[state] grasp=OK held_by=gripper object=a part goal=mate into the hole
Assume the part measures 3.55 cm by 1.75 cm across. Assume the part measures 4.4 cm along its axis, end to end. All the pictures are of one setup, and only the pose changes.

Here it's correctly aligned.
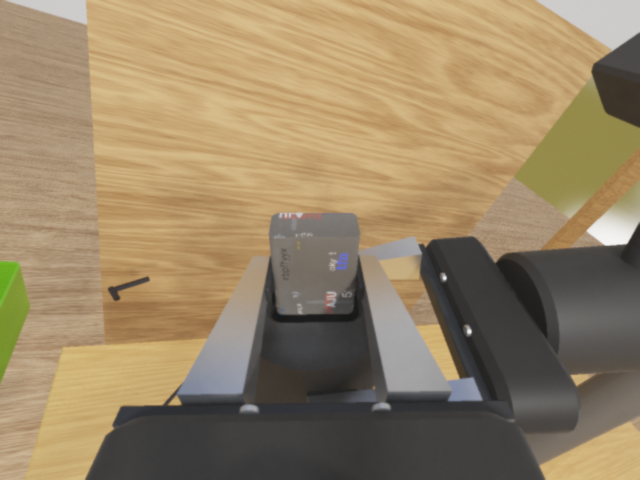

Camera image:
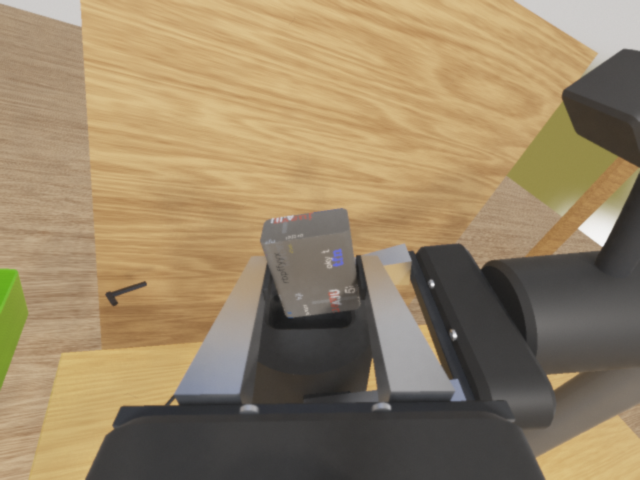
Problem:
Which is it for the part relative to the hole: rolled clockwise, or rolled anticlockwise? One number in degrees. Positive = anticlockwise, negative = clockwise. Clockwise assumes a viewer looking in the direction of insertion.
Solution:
-1.0
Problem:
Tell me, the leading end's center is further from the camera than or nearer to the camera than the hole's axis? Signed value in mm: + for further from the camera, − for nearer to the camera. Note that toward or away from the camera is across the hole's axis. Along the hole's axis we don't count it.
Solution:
-4.0

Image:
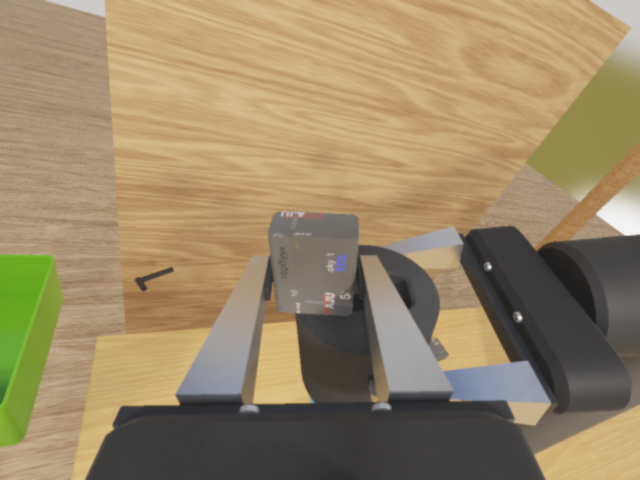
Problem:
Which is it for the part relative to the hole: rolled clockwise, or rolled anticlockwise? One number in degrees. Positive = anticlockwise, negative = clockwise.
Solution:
-5.0
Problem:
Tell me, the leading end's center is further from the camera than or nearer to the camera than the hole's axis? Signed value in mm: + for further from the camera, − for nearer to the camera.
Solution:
-11.1

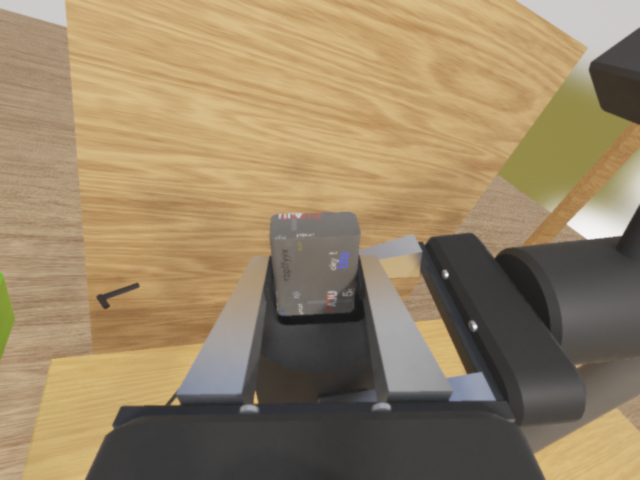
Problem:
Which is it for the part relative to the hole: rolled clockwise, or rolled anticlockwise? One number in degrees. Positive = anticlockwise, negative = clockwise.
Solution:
0.0
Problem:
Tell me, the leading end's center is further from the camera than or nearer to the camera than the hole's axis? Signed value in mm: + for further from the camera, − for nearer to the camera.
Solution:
+0.7

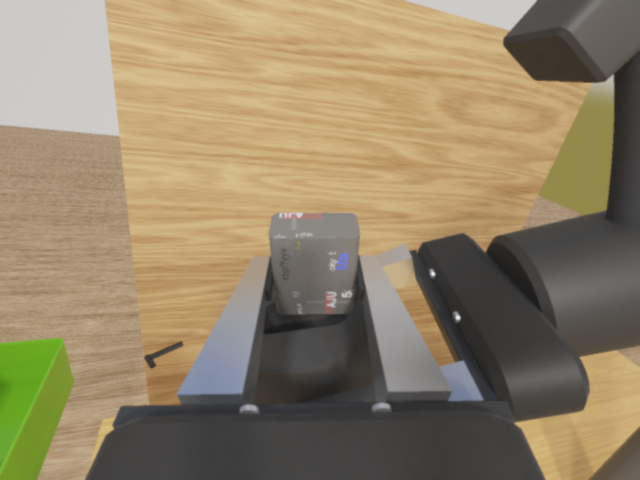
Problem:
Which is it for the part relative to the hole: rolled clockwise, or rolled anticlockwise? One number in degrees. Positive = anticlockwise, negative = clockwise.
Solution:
0.0

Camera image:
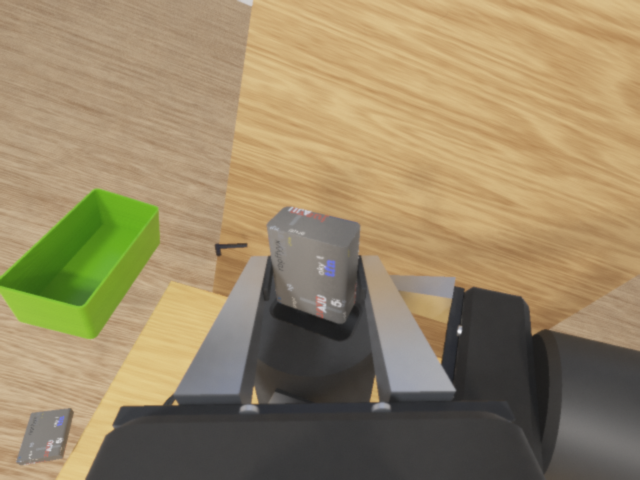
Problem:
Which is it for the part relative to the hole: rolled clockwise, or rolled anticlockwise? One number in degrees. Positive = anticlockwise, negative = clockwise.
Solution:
-1.1
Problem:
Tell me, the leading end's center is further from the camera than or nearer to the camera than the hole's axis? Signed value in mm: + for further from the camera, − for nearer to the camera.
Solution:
-2.1

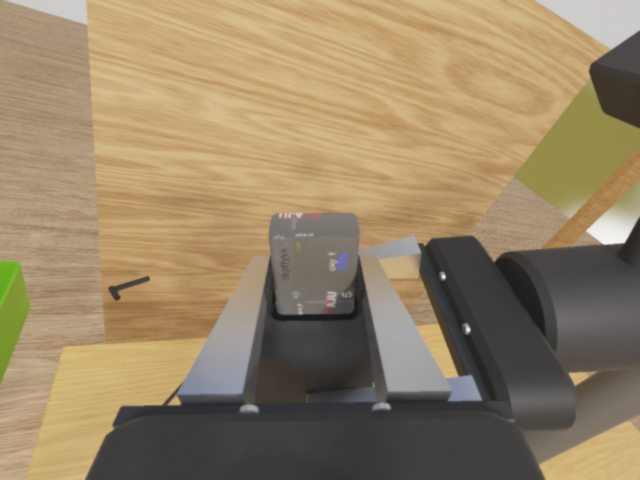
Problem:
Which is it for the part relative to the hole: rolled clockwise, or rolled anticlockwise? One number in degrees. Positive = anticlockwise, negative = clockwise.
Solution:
0.0
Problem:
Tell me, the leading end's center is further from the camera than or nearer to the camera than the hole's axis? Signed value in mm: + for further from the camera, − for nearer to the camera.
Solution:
-1.0

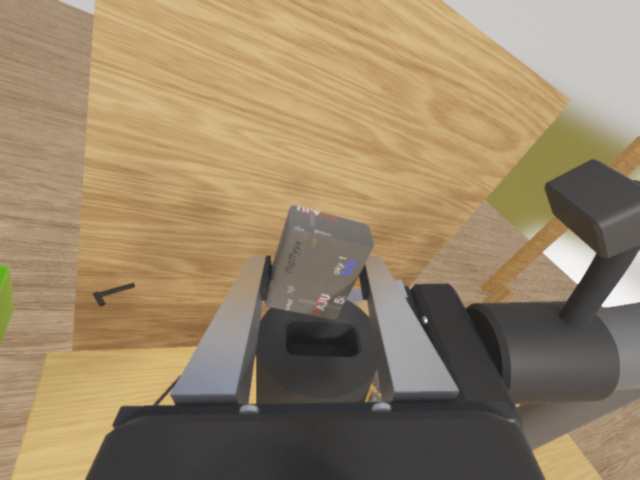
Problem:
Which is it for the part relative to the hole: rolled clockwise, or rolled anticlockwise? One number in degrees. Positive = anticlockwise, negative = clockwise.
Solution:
-1.6
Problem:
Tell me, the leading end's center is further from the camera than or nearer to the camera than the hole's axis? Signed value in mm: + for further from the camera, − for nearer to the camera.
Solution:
-12.4
